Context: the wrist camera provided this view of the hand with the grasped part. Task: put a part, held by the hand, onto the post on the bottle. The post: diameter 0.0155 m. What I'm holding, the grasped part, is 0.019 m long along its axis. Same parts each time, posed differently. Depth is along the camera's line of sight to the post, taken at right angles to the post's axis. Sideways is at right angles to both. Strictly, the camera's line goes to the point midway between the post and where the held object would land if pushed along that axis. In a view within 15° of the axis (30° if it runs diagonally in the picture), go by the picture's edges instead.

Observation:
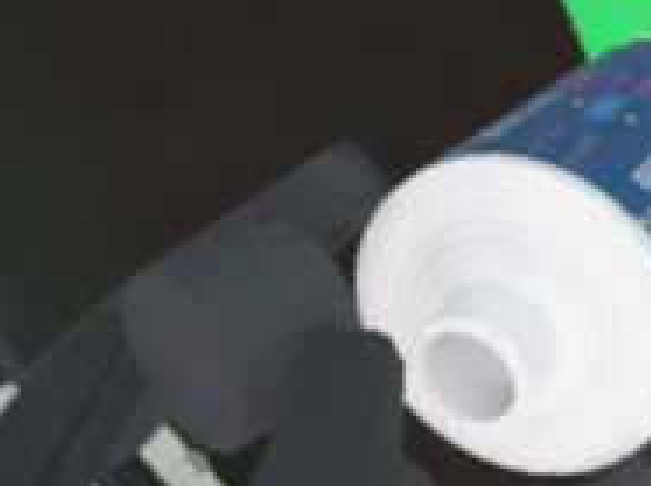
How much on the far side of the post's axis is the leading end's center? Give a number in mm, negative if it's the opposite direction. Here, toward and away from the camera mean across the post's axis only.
9.8
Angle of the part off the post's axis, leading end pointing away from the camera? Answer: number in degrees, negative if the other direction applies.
-10

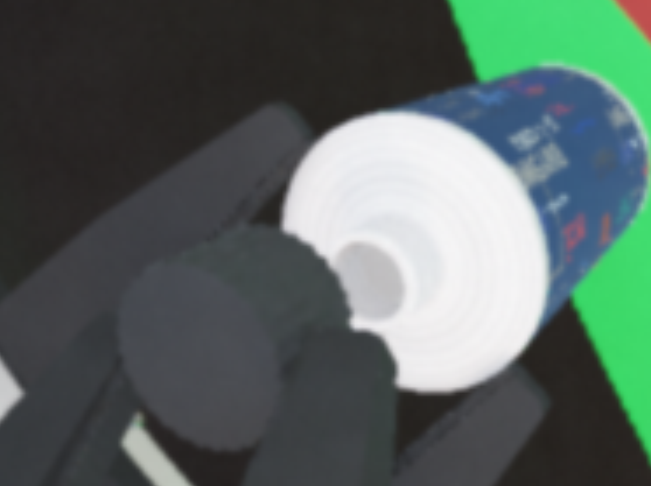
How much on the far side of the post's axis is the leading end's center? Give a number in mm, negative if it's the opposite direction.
-2.8
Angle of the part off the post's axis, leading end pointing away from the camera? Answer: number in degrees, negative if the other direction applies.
2

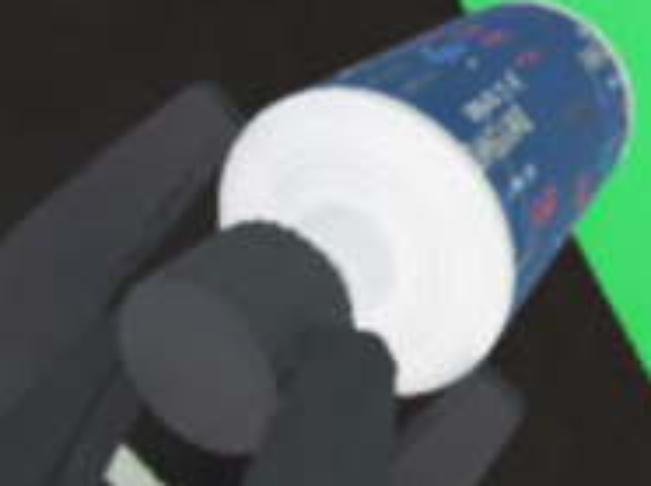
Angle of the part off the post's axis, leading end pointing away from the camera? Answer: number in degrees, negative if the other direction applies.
-1

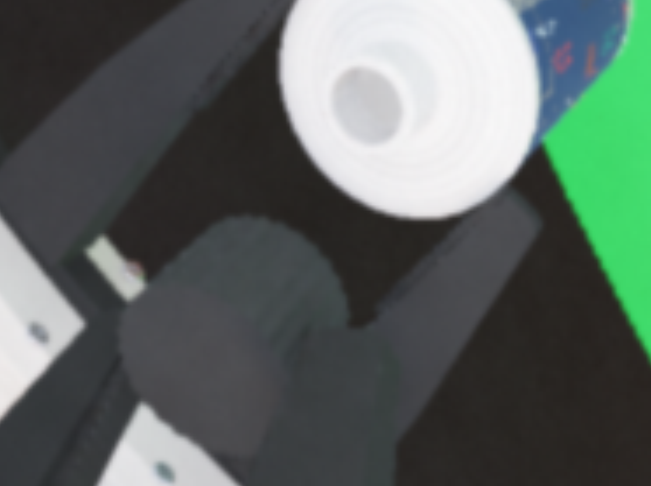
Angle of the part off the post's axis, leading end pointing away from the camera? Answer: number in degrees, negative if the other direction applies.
3

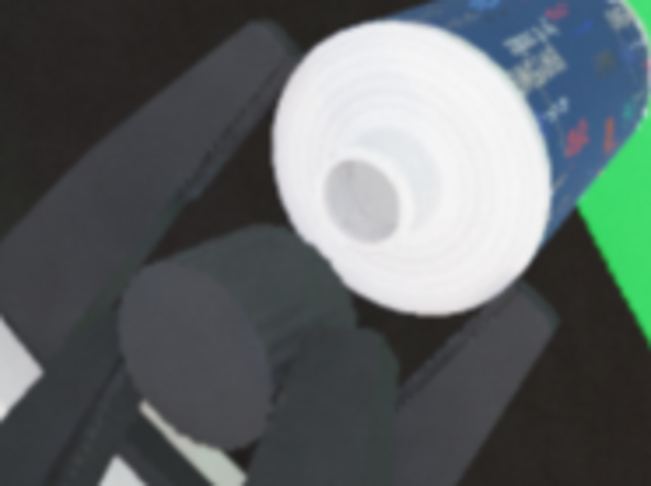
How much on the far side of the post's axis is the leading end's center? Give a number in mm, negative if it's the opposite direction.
5.0

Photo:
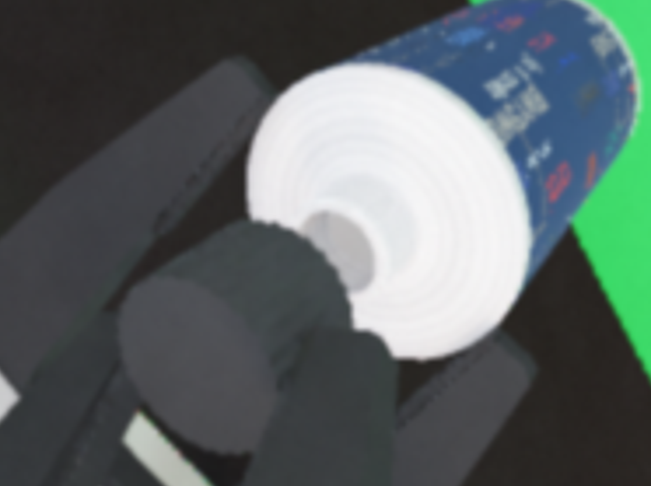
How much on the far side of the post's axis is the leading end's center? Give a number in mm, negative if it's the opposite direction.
0.0
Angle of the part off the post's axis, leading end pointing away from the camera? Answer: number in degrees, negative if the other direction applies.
0

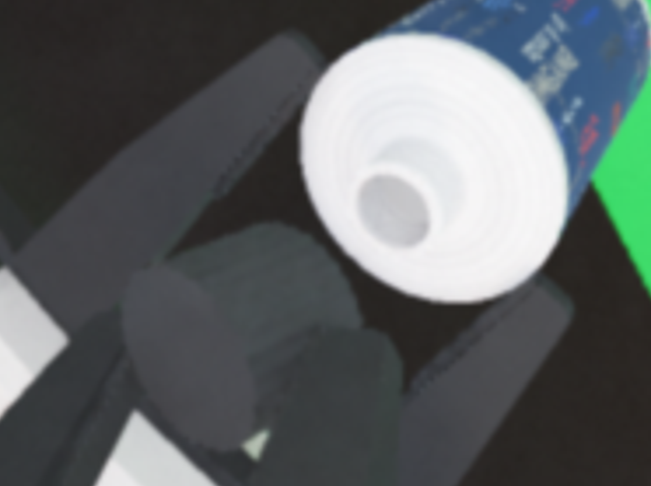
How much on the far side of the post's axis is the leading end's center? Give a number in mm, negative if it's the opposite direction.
-1.5
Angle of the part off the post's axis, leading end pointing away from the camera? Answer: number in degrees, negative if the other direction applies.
-3

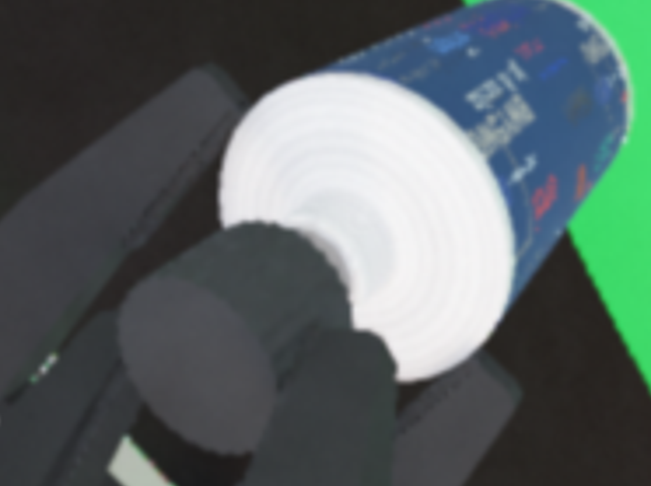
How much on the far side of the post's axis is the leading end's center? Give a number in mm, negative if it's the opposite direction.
0.3
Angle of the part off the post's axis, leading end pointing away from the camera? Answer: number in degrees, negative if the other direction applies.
0
